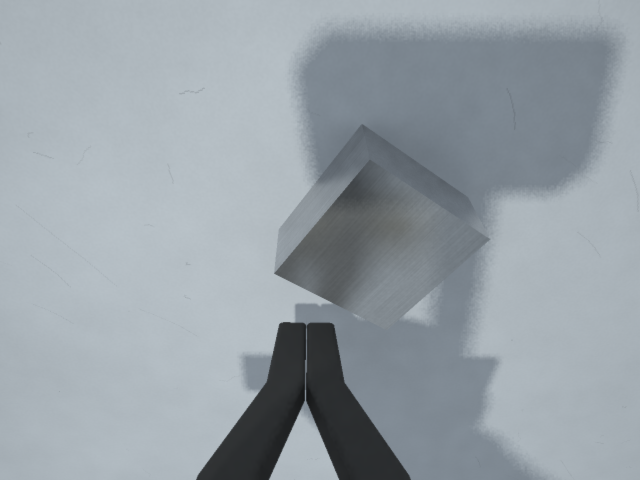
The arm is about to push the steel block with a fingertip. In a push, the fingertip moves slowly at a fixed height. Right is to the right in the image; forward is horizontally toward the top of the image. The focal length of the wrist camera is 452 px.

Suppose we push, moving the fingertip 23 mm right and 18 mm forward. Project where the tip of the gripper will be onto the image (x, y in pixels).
(389, 289)

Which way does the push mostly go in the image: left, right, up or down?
right

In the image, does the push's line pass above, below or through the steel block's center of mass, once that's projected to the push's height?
Below it

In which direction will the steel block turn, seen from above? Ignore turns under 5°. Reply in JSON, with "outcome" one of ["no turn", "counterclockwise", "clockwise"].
{"outcome": "counterclockwise"}

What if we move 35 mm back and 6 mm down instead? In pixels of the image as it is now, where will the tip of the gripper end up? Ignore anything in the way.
(309, 388)

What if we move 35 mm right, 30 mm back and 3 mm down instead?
(411, 386)
